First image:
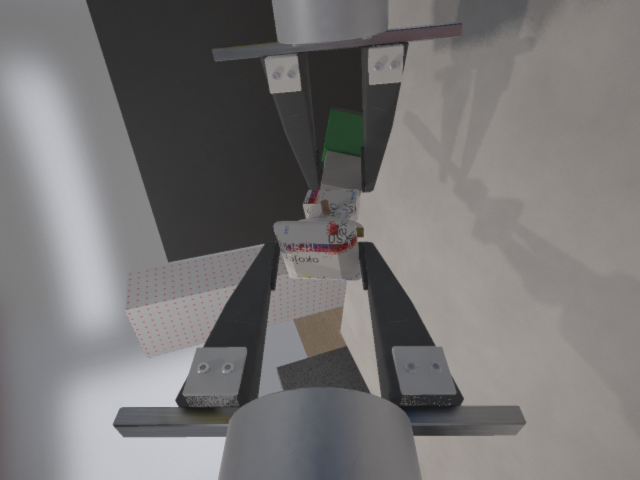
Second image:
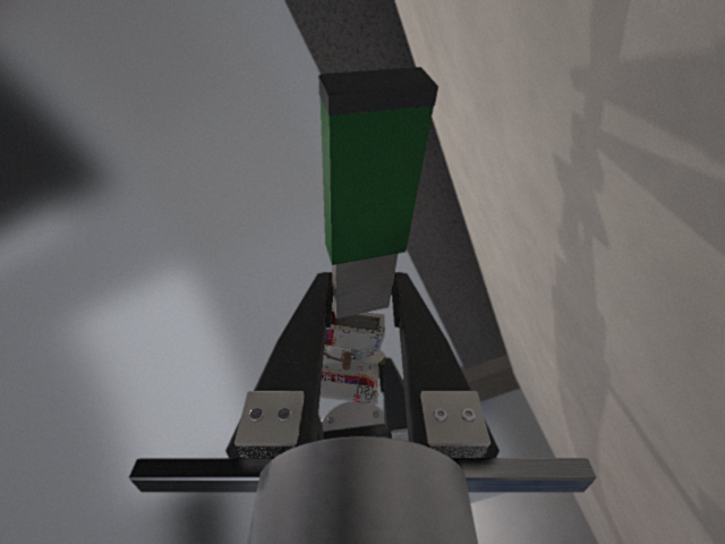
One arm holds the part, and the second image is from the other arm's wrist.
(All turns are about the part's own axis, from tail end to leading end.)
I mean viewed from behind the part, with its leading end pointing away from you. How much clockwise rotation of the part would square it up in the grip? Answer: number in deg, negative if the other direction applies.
9.4
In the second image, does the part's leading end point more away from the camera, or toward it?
Toward
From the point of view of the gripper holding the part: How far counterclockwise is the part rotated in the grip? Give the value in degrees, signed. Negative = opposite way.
9.4
